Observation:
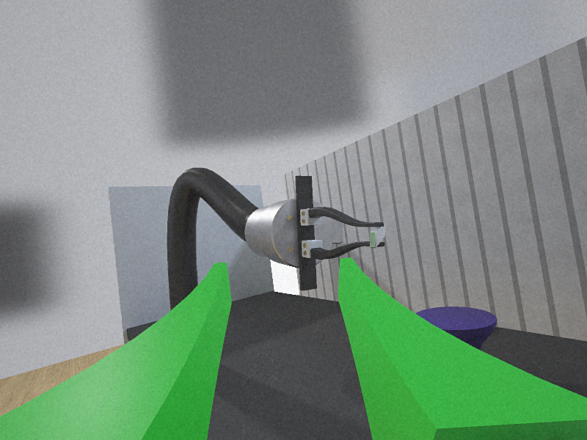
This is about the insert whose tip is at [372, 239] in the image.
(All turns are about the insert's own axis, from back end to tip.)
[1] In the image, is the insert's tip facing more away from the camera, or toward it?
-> Toward
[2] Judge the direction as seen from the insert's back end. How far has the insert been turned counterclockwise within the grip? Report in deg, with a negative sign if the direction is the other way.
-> 4
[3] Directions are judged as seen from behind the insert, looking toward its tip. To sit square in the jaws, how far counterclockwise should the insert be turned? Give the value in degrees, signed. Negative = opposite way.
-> -4
